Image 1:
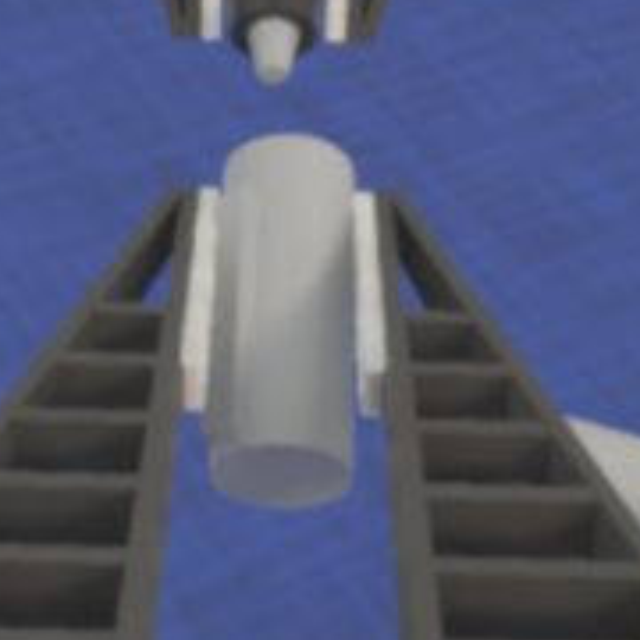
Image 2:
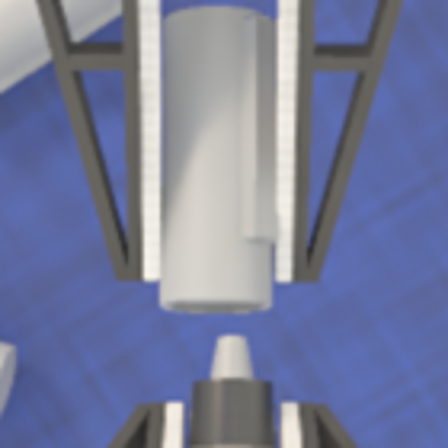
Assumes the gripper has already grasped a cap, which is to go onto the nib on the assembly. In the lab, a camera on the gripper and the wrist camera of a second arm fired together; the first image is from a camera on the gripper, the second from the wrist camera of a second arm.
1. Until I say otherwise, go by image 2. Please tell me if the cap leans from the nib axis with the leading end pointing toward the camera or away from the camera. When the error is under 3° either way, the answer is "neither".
neither
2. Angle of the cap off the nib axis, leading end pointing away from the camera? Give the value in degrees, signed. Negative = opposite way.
2
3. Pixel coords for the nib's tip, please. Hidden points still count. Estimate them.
(232, 338)
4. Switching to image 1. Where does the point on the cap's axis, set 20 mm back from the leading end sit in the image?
(285, 324)
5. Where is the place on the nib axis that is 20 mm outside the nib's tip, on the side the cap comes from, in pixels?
(269, 230)
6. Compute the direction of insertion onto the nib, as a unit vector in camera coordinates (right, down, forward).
[0.01, -0.83, 0.56]
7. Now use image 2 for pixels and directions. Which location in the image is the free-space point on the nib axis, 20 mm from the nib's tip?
(232, 178)
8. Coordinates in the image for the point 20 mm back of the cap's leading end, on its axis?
(216, 155)
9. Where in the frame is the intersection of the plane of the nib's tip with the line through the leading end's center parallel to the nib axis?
(215, 350)
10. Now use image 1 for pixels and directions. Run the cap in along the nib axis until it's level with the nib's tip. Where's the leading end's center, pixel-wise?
(289, 131)
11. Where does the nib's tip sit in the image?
(272, 74)
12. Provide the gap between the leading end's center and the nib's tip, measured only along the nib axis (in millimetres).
6
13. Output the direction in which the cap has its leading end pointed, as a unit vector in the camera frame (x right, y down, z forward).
[0.02, -0.80, 0.59]
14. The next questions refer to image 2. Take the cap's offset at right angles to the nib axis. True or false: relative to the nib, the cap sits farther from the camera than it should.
True
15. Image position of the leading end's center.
(215, 307)
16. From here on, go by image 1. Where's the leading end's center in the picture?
(289, 171)
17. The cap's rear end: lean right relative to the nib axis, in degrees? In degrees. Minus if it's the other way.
0
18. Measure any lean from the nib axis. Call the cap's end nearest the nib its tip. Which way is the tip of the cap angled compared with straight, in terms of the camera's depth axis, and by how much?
Away from the camera, 2°
